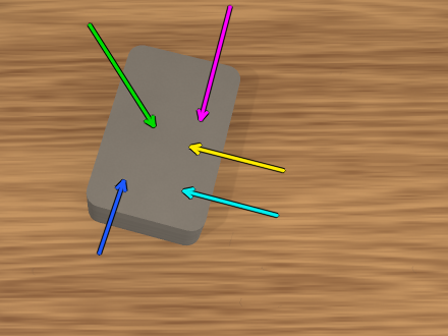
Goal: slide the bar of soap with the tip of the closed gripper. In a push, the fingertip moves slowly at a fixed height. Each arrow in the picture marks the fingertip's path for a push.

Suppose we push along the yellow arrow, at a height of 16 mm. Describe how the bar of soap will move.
It slides along with almost no turn.
